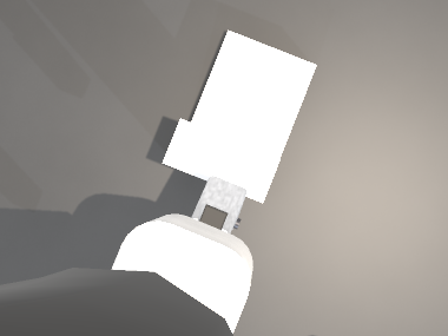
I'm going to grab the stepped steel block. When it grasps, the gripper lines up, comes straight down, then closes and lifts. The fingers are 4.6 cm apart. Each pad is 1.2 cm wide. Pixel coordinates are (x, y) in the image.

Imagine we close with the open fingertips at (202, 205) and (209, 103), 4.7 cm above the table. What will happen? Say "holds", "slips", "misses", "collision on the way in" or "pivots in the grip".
pivots in the grip
